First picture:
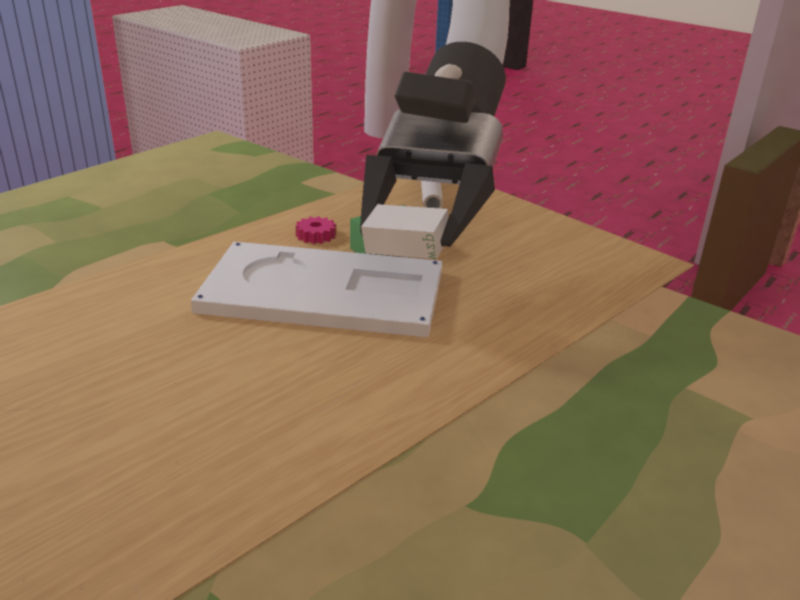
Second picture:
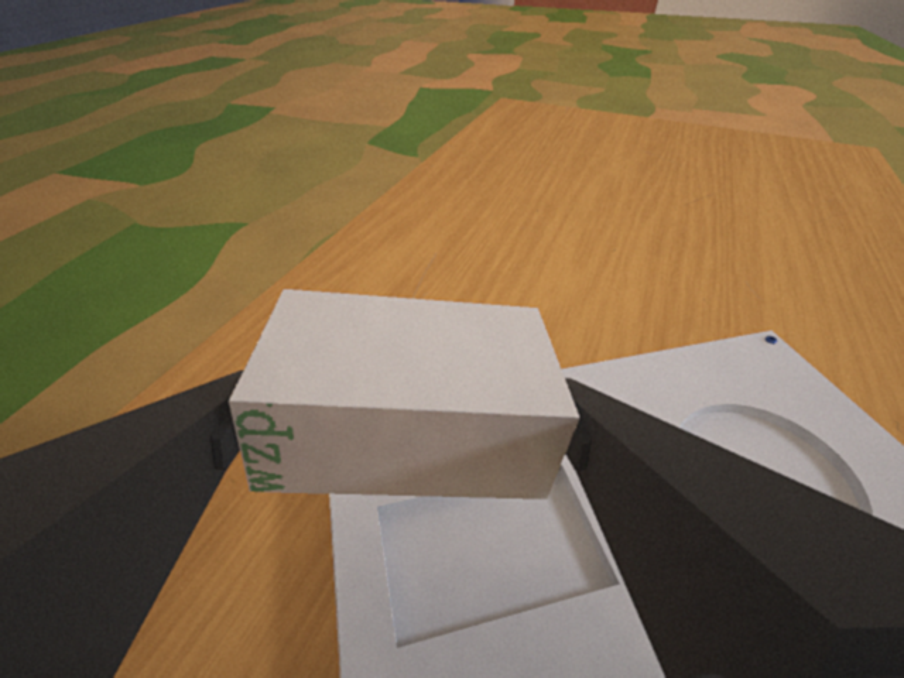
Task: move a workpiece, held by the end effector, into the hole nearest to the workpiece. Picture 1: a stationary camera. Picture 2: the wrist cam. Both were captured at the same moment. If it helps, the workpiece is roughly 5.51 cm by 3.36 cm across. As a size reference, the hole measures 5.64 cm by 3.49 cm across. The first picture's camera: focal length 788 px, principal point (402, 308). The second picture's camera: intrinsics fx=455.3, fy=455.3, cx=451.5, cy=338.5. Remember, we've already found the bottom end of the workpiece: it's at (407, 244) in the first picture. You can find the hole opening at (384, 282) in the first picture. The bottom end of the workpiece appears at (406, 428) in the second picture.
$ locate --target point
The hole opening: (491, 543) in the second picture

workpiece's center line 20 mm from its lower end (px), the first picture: (405, 220)
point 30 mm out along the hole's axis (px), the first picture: (385, 248)
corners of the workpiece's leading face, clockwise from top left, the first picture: (381, 230), (449, 235), (436, 259), (365, 253)
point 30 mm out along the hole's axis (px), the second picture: (501, 485)
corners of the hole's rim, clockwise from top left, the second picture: (377, 506), (562, 464), (620, 584), (396, 648)
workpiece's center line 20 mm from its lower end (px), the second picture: (412, 356)
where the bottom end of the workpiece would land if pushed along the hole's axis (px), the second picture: (414, 516)
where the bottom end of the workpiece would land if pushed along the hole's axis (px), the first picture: (406, 291)
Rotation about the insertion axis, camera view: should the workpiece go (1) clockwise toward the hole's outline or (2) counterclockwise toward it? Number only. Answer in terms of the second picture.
2
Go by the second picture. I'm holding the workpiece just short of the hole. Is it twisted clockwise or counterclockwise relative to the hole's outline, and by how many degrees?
Clockwise, 12 degrees.
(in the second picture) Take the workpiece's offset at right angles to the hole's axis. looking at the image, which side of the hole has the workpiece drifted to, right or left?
left
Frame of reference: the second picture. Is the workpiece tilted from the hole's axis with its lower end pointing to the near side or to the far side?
near side
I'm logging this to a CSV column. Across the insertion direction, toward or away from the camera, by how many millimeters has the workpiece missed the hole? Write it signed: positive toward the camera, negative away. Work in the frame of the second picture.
-6.5
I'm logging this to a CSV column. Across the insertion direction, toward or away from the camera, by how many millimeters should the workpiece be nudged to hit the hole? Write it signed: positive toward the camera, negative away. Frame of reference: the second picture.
6.5
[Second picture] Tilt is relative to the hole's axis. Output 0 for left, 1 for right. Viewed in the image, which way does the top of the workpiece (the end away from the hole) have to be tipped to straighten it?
0
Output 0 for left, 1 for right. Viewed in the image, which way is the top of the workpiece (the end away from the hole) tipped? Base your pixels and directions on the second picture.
1
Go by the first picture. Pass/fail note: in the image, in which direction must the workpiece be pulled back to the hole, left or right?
Left
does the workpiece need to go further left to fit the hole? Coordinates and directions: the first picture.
yes
